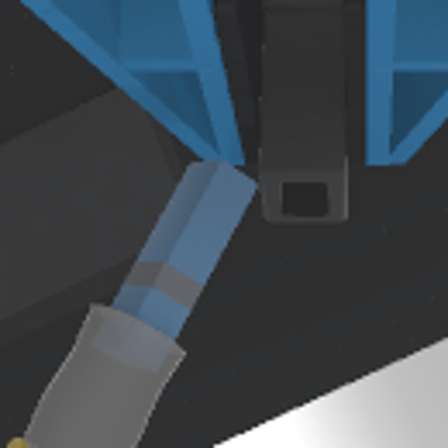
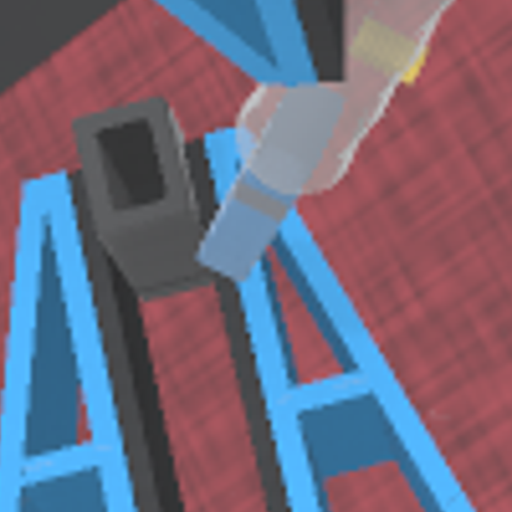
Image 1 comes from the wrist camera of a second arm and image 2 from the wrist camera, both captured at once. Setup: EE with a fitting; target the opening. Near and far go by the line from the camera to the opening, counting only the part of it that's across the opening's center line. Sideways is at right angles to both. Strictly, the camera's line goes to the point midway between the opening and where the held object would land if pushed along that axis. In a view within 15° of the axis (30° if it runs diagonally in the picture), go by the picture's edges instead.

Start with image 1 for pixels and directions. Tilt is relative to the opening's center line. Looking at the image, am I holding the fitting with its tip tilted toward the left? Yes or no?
No
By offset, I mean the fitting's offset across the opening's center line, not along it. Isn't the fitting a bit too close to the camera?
Yes
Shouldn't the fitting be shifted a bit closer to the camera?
No
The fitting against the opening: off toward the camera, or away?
toward the camera
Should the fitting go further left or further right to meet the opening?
right
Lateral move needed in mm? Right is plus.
7.9 mm
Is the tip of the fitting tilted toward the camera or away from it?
toward
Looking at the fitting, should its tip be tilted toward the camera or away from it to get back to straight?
away
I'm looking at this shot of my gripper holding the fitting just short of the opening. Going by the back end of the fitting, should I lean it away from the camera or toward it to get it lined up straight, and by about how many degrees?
Toward the camera, 10°
